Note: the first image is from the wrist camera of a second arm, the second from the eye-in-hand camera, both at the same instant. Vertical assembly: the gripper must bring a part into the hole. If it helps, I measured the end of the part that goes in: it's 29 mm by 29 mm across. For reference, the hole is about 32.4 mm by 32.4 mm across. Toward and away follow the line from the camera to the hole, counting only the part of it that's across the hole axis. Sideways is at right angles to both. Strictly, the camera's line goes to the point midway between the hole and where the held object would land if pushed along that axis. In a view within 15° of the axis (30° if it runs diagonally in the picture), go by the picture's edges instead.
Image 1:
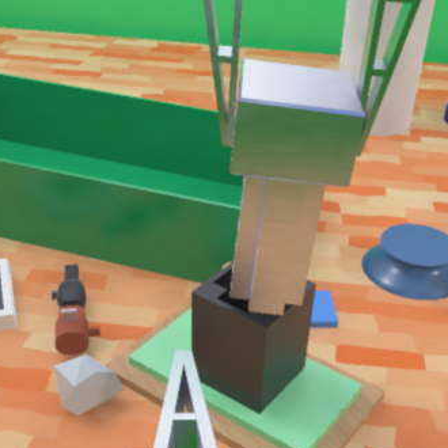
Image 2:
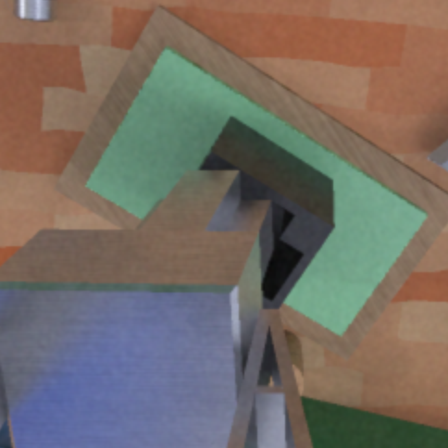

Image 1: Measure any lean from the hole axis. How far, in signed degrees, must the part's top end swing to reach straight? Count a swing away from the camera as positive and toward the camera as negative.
-2°

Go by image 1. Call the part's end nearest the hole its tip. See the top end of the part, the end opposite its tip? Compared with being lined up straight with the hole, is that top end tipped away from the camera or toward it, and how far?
Away from the camera, 2 degrees.

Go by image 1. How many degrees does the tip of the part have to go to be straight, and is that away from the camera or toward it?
2°, away from the camera

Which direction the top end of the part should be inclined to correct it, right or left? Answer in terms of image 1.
It should be inclined to the left.

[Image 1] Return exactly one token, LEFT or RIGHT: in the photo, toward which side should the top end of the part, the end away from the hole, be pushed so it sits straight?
LEFT

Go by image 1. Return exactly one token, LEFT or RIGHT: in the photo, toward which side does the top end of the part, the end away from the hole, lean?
RIGHT

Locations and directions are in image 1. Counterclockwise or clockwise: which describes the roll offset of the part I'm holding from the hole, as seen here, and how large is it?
Counterclockwise, 34°.

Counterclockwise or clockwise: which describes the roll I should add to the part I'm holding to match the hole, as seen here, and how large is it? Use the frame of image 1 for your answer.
Clockwise, 34°.

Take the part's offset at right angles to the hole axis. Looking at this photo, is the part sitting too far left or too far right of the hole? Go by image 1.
It's sitting too far right.

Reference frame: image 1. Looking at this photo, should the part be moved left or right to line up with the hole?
It should be moved left.

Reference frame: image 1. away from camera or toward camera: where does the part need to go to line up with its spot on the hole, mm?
away from camera, 7.7 mm

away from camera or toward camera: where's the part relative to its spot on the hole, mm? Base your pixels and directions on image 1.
toward camera, 7.7 mm
